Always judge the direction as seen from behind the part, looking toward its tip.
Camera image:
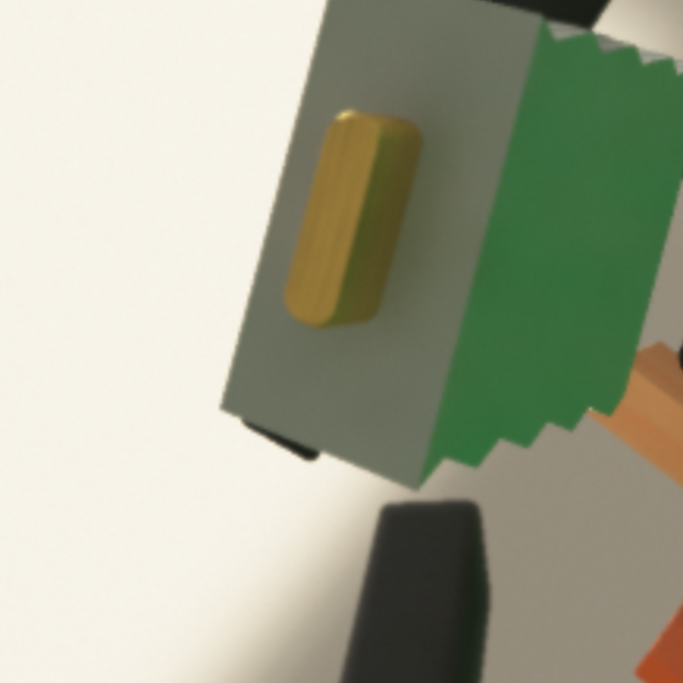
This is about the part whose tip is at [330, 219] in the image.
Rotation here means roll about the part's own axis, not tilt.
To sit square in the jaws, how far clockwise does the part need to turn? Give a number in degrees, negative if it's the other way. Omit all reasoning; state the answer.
-19.1

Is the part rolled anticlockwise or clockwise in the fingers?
clockwise
